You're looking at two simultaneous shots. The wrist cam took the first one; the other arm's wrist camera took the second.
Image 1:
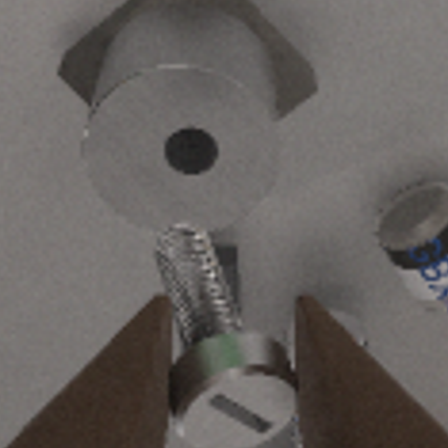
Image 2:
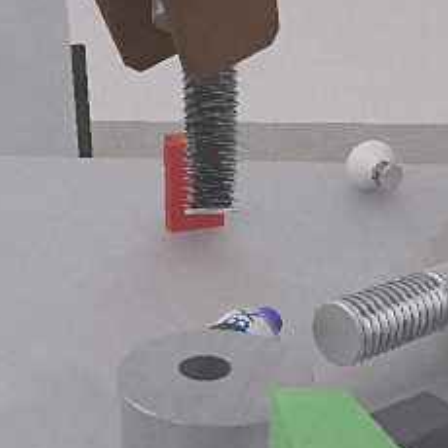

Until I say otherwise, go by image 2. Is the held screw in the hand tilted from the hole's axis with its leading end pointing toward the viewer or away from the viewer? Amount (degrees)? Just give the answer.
17 deg toward

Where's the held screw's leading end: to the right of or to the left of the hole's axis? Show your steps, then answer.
Leading end at (212, 212), hole at (204, 367)
Gap along the axis ≈ 31.2 mm
Pushed straight in, it lands at (210, 368)
Its miss has a component of 5.7 px to the right
Scale that way ≈ 5.09 px/mm
Offset = 5.7 / 5.09 = 1.1 mm
Answer: Right

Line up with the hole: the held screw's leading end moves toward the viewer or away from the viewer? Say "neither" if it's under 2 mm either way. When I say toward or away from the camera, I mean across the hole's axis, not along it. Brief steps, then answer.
Image 2: leading end at (212, 212), hole at (204, 367)
Image 1: leading end at (180, 243), hole at (191, 151)
Let g be the gap along the axis, d the offset away from image 2's camera, and s the offset to the right in image 2
s ≈ 1.1 mm
In image 2 it looks 27.2 mm out along the axis: 0.88 g + 0.48 d = 27.2
In image 1 it looks -0.8 mm across the axis (right is positive): 0.89 d - 0.46 s = -0.8
Solving: g = 31.1 mm, d = -0.3 mm
Answer: neither
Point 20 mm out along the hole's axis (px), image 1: (187, 205)
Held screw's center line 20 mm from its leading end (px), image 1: (208, 323)
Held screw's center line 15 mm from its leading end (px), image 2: (210, 123)
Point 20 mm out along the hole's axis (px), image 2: (205, 272)
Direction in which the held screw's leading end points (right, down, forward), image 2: [0.03, 0.98, 0.19]
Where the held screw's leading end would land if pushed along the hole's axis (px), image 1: (186, 155)
